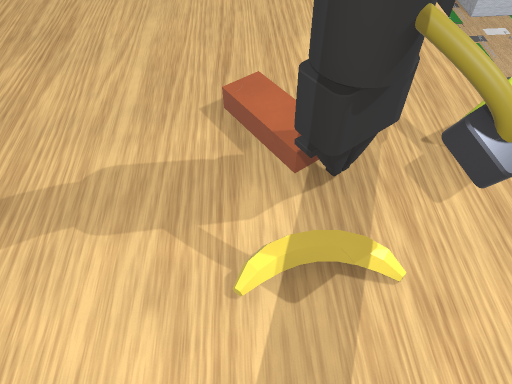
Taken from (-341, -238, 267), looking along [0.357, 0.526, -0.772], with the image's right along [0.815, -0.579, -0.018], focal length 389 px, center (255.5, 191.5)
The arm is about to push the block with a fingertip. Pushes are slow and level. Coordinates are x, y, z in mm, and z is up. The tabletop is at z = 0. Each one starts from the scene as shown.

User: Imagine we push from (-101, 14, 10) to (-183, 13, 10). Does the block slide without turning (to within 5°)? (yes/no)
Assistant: no

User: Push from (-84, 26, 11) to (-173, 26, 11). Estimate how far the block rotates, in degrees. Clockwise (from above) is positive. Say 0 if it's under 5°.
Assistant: -46

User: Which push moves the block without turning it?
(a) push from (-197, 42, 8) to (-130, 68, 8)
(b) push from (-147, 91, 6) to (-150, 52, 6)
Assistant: (b)
